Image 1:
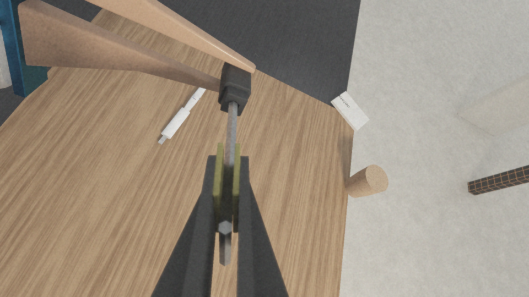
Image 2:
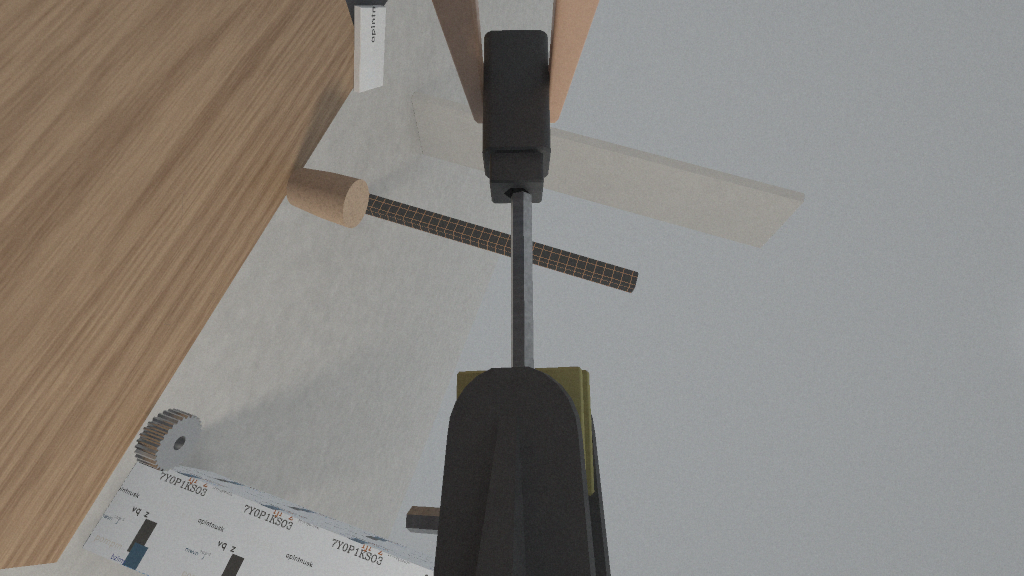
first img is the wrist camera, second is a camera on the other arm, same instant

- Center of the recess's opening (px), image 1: (233, 105)
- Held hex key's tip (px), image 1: (233, 104)
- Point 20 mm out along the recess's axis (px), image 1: (232, 136)
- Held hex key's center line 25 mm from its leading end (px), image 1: (230, 144)
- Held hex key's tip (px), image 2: (521, 195)
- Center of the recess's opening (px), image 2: (516, 193)
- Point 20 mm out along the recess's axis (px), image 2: (517, 288)
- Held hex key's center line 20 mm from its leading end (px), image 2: (521, 291)
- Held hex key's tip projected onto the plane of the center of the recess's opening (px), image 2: (521, 191)
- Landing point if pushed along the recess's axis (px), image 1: (233, 103)

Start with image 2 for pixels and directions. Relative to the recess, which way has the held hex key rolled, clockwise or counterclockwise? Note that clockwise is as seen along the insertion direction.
Counterclockwise

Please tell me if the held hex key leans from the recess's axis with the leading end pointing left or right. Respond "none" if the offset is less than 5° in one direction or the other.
none

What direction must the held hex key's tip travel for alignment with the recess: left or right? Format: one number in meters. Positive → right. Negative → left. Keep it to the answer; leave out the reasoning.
-0.0009

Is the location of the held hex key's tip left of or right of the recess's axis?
Right

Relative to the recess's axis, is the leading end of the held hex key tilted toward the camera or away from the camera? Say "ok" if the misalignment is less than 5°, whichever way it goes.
ok

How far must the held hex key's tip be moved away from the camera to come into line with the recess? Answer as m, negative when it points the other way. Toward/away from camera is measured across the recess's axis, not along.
0.0006

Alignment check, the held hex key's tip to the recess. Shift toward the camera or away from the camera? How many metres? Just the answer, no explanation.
0.0006 m away
